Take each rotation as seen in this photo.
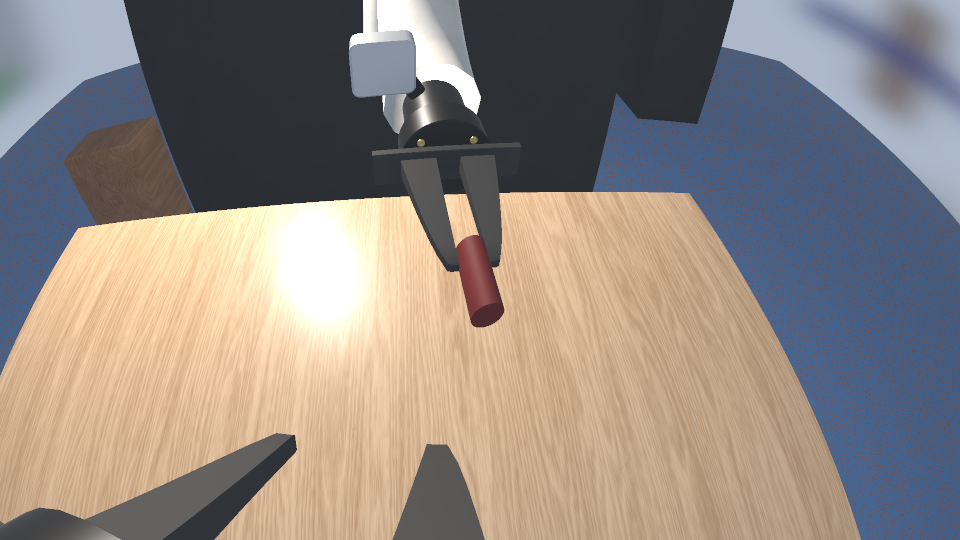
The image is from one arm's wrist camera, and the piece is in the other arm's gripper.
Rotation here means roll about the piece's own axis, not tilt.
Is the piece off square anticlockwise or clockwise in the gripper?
clockwise
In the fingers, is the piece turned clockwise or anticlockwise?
clockwise
